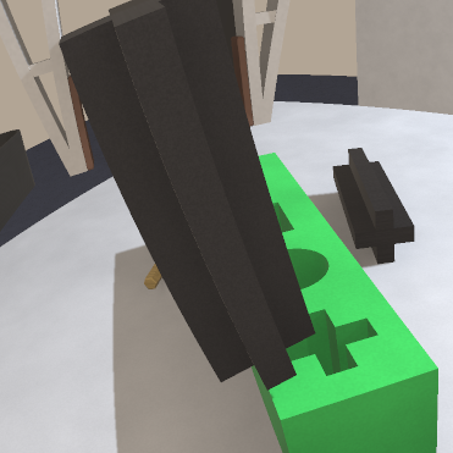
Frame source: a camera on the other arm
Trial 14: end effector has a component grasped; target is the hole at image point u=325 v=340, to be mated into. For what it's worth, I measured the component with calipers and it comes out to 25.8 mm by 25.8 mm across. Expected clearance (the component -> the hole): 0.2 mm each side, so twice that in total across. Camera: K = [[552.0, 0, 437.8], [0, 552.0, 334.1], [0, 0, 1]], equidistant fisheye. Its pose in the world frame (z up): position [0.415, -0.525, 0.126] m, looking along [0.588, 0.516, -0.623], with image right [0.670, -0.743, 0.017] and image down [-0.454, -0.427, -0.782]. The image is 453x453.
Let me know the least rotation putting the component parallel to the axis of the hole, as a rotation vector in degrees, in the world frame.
[-3, 11, 0]

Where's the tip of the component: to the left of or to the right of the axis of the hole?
left

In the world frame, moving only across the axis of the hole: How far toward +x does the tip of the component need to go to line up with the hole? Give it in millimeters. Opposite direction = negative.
16.2

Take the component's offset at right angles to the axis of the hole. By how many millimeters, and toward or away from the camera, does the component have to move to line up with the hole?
4.9 mm away from the camera.

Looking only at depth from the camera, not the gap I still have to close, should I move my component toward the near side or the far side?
Toward the far side.

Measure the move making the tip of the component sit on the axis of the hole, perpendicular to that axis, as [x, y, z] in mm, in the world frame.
[16.2, -3.6, 0.0]

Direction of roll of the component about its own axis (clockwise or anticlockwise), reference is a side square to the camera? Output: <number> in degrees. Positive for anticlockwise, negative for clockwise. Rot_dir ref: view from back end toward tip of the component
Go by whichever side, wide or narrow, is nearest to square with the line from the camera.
3

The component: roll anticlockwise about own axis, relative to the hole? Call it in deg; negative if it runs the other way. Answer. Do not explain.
5

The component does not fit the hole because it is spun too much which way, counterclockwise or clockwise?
counterclockwise

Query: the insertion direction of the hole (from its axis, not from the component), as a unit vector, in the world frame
[0.00, 0.00, -1.00]

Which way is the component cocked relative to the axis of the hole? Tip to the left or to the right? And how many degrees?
8° right

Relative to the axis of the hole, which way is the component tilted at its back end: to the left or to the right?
left

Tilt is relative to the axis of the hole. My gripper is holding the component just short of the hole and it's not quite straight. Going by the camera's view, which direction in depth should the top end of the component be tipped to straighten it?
Away from the camera

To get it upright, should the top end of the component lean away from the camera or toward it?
away
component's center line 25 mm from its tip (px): x=228, y=271
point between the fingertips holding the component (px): x=169, y=143
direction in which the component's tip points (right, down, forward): [0.07, 0.67, 0.74]
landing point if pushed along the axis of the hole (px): x=266, y=363
